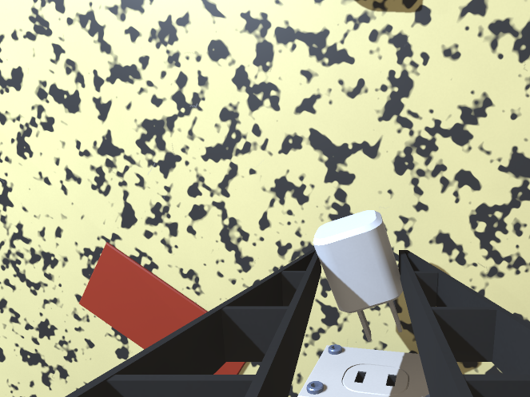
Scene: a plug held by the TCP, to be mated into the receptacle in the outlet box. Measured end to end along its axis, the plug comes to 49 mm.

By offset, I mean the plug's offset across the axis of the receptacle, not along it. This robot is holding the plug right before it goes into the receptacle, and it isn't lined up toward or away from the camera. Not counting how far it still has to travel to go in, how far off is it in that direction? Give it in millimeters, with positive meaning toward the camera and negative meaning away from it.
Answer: -3 mm
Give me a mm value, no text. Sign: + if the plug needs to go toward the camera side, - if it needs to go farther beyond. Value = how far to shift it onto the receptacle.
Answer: 3
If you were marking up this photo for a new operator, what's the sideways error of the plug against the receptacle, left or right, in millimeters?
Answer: Right, 3 mm
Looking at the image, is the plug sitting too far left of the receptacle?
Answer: No
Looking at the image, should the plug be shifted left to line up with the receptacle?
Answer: Yes
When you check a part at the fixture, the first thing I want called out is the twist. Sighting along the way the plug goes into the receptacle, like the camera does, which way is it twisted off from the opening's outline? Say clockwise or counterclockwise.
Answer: counterclockwise
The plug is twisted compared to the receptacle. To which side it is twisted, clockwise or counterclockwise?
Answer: Counterclockwise
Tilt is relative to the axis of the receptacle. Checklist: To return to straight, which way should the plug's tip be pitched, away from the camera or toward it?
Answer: The tip should be pitched 9° toward the camera.
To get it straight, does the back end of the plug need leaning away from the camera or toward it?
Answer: Away from the camera
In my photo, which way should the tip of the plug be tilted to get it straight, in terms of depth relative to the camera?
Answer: Toward the camera
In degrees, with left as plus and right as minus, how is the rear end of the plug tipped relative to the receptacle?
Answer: +18°
